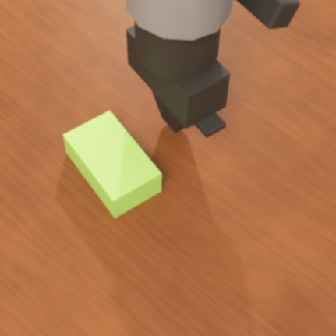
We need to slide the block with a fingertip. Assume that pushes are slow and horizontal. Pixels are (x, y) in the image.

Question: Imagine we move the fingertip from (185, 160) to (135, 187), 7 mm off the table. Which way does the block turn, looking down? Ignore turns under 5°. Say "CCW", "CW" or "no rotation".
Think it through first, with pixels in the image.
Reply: In the image, it goes mostly left.
The center of mass is at (112, 162).
The push's line passes below the center of mass.
Pushing left, below the center of mass, turns it clockwise.
Answer: CW
